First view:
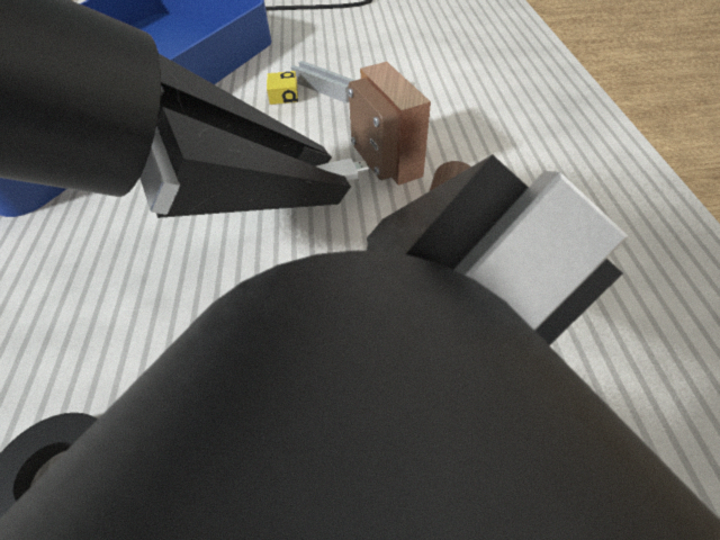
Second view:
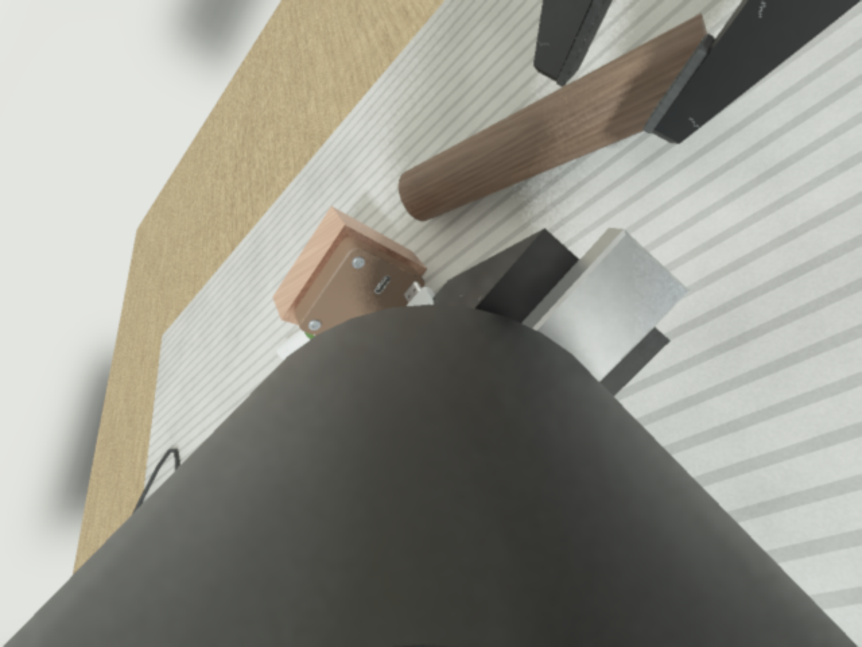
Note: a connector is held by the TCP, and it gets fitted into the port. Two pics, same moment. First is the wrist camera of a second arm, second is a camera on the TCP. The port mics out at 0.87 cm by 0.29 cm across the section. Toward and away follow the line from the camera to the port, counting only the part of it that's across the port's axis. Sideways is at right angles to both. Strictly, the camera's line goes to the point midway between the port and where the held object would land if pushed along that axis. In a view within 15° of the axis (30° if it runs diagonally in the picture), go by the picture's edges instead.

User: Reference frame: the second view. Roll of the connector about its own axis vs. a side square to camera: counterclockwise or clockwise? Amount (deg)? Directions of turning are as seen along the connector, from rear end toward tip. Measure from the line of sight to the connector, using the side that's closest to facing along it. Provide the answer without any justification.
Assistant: 28.0 degrees counterclockwise

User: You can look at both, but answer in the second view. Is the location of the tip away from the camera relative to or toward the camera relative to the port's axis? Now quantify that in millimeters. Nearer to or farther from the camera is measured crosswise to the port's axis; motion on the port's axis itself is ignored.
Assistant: 4.3 mm away

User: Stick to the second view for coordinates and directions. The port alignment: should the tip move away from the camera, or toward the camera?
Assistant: toward
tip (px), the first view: x=366, y=165
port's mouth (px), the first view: x=374, y=144
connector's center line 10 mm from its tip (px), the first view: x=349, y=169
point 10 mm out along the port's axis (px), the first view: x=357, y=149
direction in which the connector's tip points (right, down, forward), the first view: [0.95, -0.27, 0.17]
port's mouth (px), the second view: x=382, y=284
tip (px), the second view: x=411, y=288
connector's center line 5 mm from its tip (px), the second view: x=415, y=296
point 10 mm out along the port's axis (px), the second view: x=392, y=298
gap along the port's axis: 7.8 mm
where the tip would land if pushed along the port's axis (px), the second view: x=403, y=278
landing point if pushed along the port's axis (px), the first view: x=379, y=161
